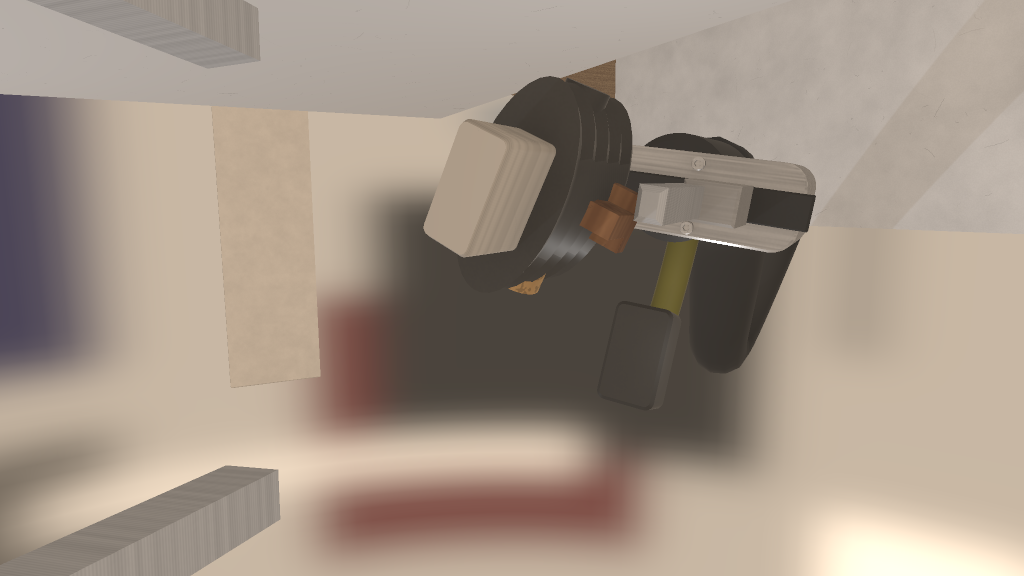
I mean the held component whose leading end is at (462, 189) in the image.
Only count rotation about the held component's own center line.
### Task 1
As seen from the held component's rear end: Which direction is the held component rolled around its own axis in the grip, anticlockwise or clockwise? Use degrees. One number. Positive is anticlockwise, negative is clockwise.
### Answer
17
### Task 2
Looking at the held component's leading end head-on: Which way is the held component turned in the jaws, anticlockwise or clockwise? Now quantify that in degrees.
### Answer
clockwise, 17 degrees
